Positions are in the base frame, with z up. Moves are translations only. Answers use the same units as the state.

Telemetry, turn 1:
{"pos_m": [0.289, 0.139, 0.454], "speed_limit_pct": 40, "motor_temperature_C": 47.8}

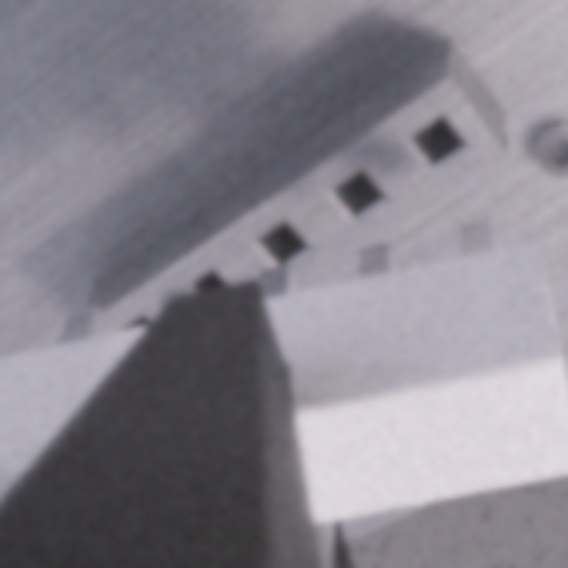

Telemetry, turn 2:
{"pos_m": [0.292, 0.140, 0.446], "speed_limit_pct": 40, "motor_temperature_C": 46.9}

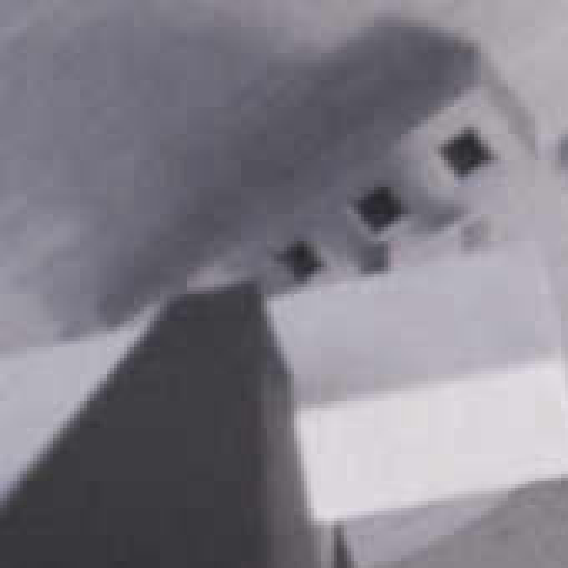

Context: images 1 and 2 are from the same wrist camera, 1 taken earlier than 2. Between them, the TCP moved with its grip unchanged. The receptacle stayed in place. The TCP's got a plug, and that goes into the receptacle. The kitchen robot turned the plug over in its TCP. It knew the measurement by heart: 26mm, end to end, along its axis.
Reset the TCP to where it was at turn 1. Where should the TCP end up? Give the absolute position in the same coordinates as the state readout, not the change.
[0.289, 0.139, 0.454]

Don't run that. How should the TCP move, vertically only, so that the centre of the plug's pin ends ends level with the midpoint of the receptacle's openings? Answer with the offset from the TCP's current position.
[0.000, 0.000, -0.001]
